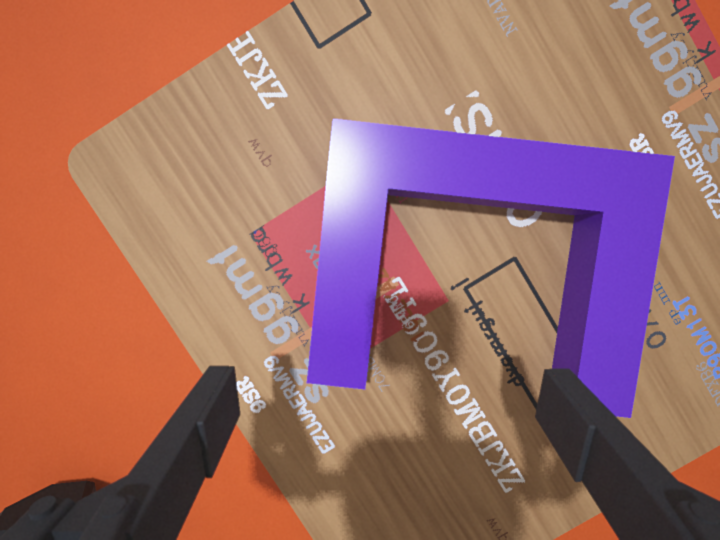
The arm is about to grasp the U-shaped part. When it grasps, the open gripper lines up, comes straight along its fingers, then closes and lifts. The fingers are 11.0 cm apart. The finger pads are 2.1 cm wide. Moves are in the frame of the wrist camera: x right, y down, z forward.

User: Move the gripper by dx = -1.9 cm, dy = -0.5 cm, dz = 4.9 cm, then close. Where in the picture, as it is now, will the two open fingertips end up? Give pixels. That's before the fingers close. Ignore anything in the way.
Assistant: (232, 348) and (453, 350)

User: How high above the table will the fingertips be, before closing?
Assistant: 1.4 cm

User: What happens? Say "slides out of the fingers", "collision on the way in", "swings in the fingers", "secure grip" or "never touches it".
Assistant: secure grip

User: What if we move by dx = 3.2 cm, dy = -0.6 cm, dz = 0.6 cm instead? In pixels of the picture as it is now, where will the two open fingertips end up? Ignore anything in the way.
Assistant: (327, 369) and (615, 372)

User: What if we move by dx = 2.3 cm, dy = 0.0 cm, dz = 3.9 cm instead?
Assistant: (314, 363) and (547, 365)

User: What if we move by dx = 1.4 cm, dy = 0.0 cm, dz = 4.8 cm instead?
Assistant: (298, 359) and (521, 361)

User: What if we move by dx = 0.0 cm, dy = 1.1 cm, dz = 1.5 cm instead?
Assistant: (250, 405) and (521, 407)

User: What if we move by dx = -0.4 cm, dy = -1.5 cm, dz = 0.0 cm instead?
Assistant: (227, 349) and (527, 351)

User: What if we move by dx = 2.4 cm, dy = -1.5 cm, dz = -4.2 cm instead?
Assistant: (280, 382) and (715, 386)
